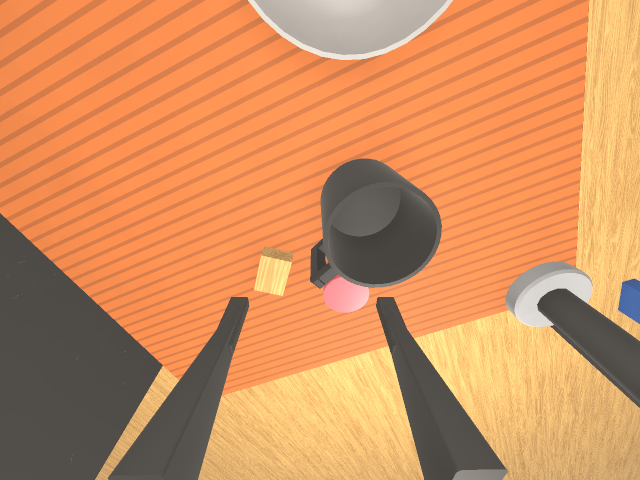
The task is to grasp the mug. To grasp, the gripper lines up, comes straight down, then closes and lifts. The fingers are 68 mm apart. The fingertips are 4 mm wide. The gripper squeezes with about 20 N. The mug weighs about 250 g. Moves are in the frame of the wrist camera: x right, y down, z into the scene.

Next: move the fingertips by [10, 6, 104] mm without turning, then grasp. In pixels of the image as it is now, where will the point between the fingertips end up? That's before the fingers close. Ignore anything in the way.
[326, 281]

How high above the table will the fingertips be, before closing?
61 mm

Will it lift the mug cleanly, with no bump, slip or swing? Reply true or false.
false
